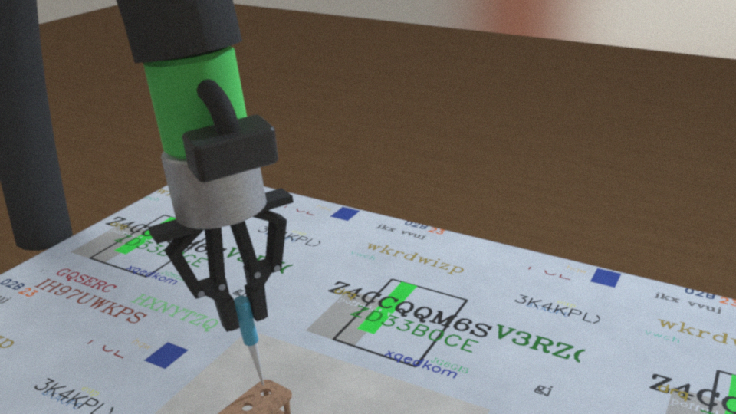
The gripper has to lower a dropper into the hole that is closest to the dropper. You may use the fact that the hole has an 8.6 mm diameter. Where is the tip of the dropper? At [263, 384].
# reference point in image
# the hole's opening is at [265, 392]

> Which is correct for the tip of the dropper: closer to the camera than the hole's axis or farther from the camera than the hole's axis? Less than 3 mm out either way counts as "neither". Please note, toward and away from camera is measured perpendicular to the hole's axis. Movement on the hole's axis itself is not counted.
neither

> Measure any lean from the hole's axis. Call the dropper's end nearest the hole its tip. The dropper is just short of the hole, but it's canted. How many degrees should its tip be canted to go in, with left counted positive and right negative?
+7°

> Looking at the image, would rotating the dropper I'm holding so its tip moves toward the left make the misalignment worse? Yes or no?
No

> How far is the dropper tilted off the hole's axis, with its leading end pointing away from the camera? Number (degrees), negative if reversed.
9

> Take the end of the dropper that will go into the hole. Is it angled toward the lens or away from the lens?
Away from the lens

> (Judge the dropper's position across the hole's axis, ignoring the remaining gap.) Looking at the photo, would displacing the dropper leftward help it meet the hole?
No

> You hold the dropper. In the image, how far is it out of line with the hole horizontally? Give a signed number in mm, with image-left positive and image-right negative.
+1 mm
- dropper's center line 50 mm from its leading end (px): [250, 339]
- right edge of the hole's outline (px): [271, 391]
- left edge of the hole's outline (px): [260, 392]
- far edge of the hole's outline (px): [265, 388]
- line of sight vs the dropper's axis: 43°
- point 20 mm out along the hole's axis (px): [263, 371]
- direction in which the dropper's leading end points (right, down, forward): [0.10, 0.80, 0.59]
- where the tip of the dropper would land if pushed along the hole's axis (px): [263, 391]
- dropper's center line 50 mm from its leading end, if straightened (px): [258, 332]
